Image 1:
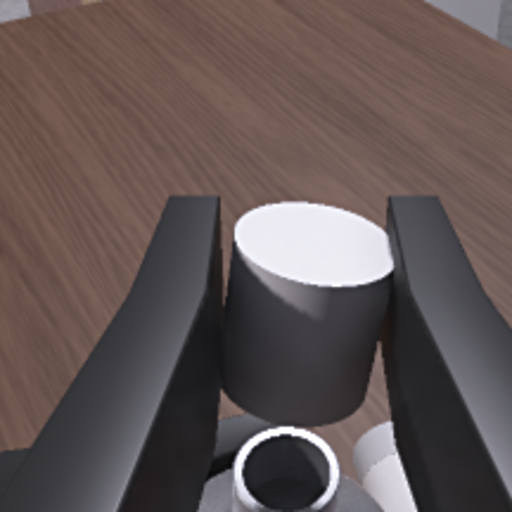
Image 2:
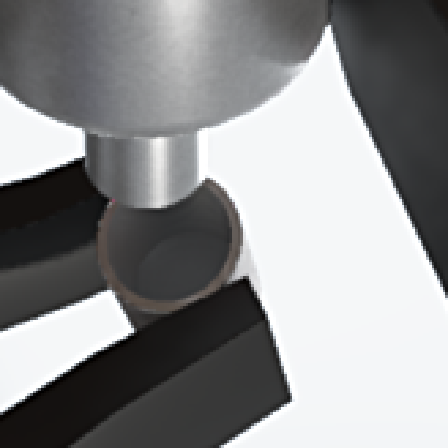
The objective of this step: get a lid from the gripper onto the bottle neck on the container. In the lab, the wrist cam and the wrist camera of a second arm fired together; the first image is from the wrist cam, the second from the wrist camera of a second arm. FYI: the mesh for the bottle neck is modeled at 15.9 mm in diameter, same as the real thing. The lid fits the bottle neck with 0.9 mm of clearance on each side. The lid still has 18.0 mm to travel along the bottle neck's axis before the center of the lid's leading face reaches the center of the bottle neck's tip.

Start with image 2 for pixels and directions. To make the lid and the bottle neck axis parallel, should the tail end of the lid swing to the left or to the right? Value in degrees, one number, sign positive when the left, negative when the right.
11
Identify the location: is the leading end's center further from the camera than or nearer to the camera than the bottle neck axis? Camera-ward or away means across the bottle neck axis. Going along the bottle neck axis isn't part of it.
Further
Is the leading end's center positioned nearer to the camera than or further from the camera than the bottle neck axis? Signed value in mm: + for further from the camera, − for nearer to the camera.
1
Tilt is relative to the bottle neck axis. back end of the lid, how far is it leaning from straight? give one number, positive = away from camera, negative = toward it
+12°
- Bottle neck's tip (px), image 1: (286, 471)
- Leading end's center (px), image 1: (291, 378)
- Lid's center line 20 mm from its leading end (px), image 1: (314, 251)
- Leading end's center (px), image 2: (168, 236)
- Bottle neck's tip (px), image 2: (146, 156)
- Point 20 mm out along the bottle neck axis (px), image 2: (148, 254)
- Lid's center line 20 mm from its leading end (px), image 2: (193, 294)
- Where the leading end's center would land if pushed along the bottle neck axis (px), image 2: (168, 148)
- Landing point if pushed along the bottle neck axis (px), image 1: (288, 453)
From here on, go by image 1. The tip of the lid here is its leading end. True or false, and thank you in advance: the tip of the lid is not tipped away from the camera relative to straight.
True
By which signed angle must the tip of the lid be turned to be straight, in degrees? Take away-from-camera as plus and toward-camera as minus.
+15°
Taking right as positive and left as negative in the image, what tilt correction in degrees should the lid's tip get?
6°
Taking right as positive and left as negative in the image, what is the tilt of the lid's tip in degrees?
-6°
